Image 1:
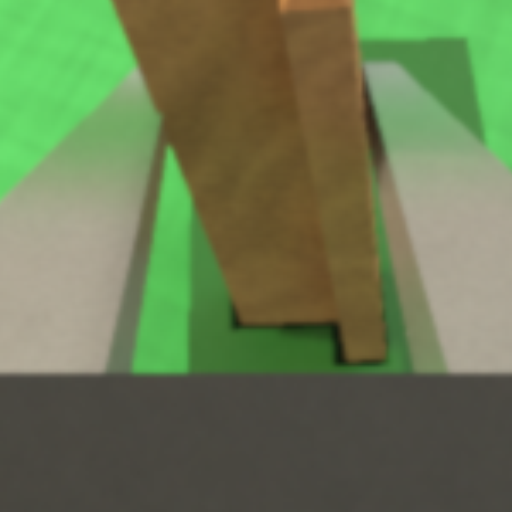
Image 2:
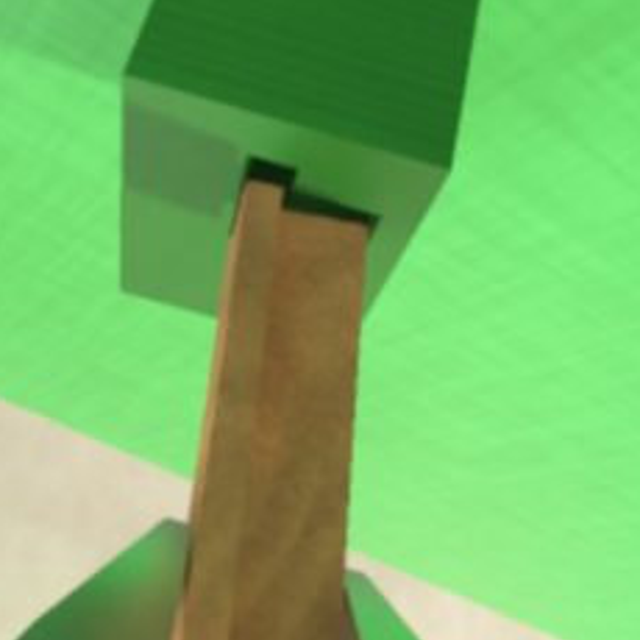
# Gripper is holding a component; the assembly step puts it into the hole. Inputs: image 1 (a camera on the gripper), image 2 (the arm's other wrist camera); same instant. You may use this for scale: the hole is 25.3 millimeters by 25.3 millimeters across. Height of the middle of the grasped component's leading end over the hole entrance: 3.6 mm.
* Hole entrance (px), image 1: [306, 285]
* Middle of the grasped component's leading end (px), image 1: [311, 290]
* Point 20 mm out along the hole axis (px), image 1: [310, 238]
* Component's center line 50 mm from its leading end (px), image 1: [279, 154]
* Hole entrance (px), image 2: [304, 217]
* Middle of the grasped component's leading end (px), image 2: [299, 226]
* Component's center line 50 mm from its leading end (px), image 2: [269, 500]
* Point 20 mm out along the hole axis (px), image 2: [280, 311]
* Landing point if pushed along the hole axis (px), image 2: [303, 209]
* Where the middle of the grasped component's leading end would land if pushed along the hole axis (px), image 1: [310, 298]
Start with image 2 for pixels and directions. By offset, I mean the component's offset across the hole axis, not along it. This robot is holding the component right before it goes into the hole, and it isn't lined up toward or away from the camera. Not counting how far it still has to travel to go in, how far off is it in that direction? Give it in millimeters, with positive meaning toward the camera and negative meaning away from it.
+2 mm
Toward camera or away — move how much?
2 mm away from the camera.
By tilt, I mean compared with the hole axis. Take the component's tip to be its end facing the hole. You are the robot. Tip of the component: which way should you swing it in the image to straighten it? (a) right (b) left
a
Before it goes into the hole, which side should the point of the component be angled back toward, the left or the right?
It should be angled back toward the right.
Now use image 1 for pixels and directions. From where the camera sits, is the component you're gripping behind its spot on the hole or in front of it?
In front
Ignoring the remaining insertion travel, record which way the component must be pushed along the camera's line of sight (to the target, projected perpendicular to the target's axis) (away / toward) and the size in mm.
Away, 2 mm
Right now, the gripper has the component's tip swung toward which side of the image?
Right
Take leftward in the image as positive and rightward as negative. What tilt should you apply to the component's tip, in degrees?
7°
